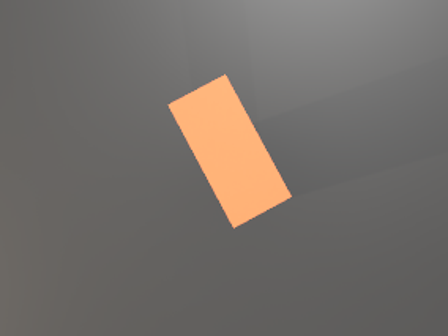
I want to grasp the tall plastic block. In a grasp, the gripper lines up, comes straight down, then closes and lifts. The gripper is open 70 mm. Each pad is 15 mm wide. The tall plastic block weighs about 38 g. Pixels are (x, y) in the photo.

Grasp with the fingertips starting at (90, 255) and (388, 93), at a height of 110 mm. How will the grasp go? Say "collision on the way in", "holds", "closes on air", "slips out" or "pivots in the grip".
holds
